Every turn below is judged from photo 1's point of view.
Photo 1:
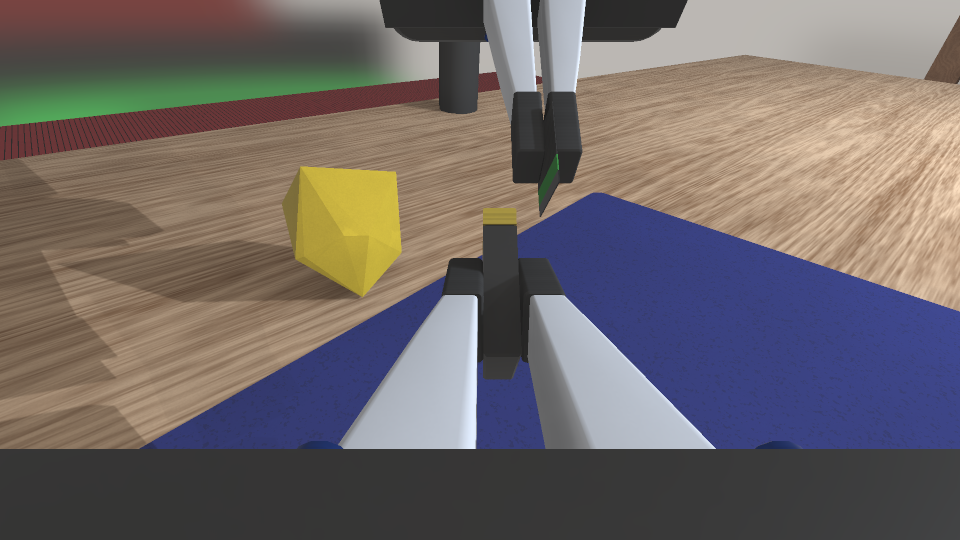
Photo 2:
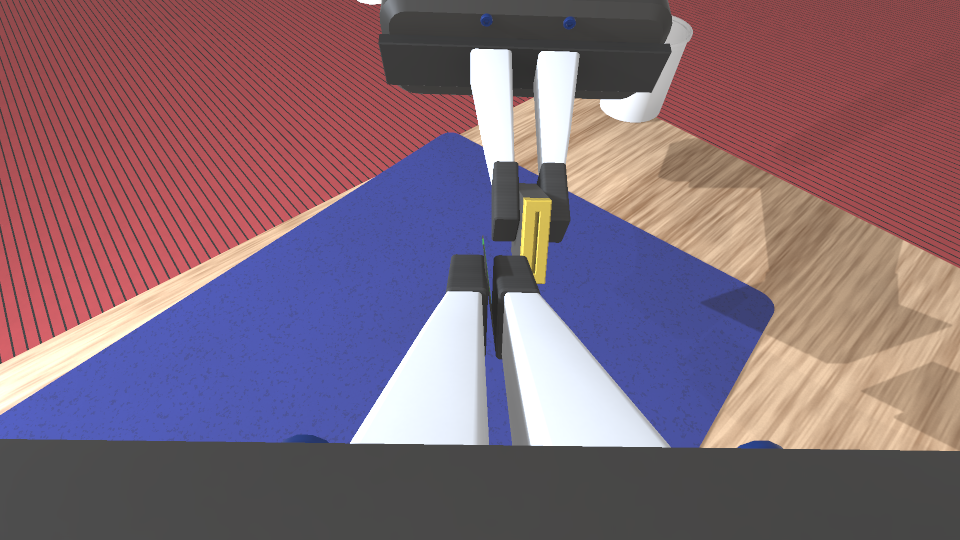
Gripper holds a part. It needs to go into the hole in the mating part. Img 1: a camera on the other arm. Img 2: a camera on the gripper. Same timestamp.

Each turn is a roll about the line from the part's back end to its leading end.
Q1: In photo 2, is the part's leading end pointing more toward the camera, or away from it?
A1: Away
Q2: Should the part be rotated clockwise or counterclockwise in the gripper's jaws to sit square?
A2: Counterclockwise
